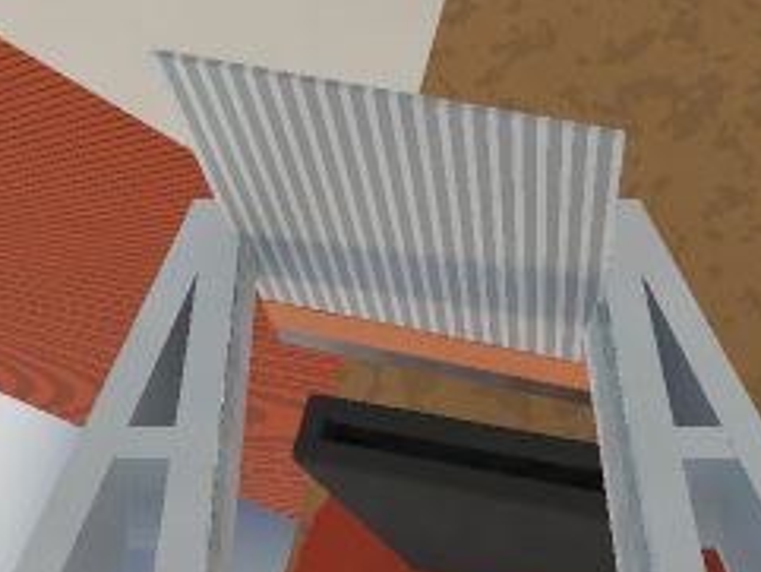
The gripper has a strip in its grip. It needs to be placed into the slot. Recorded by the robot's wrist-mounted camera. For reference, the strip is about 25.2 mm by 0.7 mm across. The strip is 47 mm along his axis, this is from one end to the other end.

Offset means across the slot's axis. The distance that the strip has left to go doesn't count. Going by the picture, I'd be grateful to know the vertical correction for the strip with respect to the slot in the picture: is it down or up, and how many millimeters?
Down, 3 mm
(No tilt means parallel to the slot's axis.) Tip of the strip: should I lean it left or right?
Right.
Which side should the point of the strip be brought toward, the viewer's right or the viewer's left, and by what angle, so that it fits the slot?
The viewer's right, 10°
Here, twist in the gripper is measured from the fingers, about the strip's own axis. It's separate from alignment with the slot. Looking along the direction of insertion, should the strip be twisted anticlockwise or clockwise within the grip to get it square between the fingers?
anticlockwise
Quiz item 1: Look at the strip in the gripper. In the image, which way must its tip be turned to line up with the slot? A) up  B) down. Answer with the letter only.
B
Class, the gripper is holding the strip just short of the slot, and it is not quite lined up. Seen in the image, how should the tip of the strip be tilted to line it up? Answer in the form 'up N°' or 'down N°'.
down 3°
